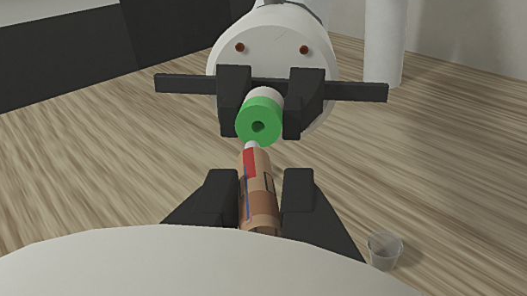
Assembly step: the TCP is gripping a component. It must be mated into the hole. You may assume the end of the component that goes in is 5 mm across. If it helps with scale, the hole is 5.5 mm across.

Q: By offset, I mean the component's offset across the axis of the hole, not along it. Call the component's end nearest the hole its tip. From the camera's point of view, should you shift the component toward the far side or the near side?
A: The far side

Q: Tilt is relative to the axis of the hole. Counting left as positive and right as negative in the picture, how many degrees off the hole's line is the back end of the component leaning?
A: -10°

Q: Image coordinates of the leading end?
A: (252, 146)

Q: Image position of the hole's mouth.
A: (258, 126)

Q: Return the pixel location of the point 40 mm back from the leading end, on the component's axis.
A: (259, 221)

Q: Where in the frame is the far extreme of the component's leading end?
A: (250, 153)

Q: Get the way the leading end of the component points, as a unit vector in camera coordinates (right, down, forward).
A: [-0.15, -0.40, 0.90]

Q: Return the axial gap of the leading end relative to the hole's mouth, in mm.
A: 24.4 mm

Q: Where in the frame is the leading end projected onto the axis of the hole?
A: (249, 155)

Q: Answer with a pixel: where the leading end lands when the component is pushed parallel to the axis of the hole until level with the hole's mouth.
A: (260, 119)

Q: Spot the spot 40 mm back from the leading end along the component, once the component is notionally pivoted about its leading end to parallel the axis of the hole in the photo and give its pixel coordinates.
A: (229, 222)
